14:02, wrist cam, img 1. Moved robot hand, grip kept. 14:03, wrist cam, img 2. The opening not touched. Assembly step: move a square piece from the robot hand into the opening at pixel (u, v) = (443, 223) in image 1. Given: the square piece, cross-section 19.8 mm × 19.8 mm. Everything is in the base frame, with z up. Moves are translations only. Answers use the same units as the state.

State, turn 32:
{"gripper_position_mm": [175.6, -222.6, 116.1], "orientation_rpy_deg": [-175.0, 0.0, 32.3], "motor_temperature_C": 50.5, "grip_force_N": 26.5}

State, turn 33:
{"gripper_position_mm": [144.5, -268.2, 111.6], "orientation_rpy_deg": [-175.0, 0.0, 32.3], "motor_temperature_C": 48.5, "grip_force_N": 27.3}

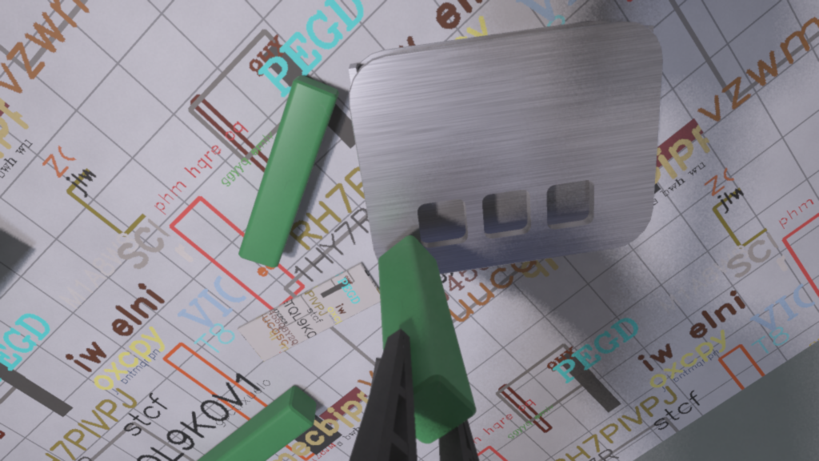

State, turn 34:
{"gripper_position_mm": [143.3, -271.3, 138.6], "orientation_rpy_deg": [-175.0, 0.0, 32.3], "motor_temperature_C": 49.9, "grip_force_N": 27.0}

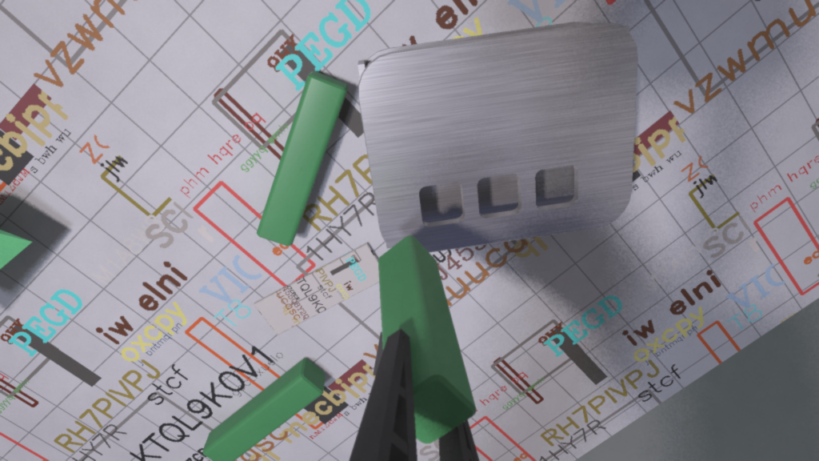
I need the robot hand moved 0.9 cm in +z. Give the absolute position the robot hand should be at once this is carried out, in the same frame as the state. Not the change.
[143.3, -271.3, 147.6]
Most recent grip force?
27.0 N
